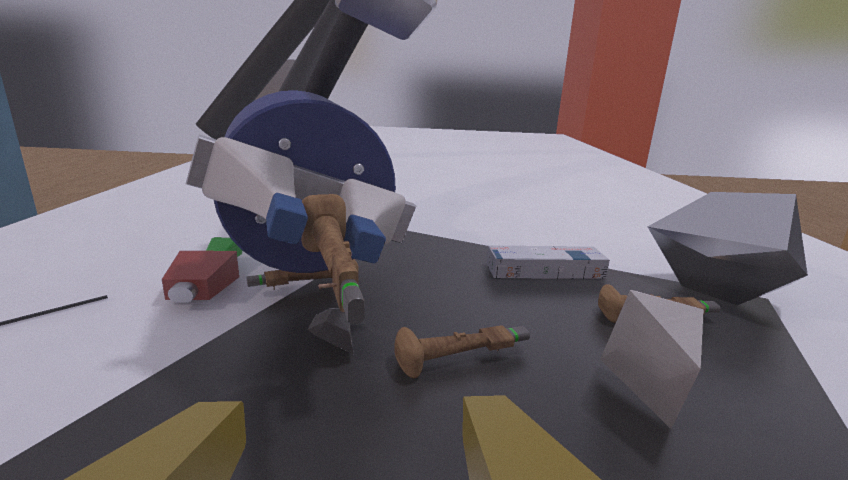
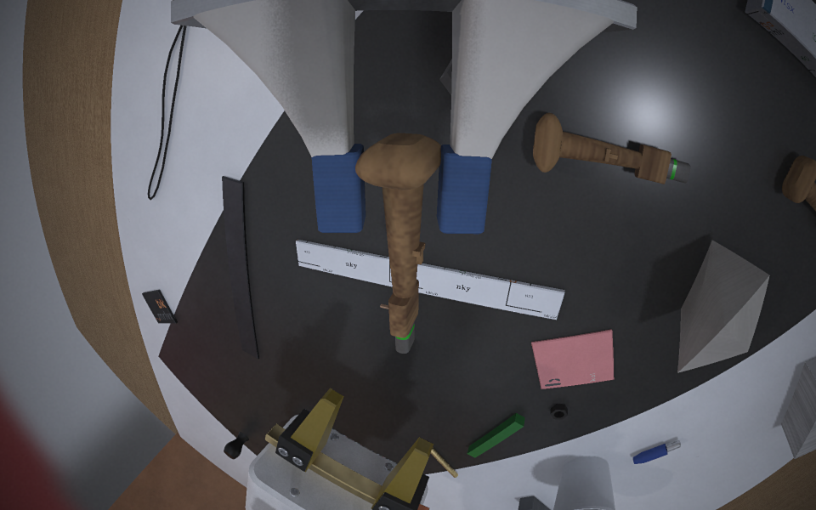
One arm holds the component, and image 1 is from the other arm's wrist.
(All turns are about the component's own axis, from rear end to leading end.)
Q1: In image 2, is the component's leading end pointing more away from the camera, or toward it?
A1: Away
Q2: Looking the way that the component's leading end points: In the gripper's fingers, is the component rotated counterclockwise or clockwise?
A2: Clockwise
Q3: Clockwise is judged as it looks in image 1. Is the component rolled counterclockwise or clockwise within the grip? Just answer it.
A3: Counterclockwise
